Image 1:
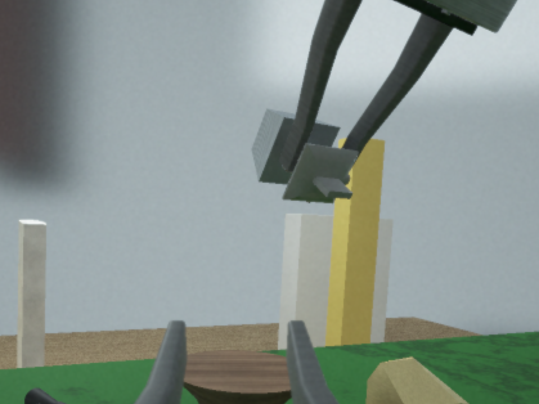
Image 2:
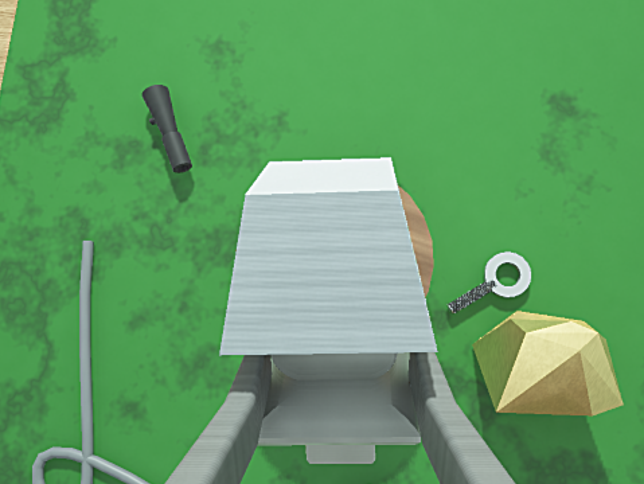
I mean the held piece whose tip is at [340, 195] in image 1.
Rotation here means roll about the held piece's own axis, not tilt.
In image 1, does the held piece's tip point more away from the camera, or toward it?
Toward
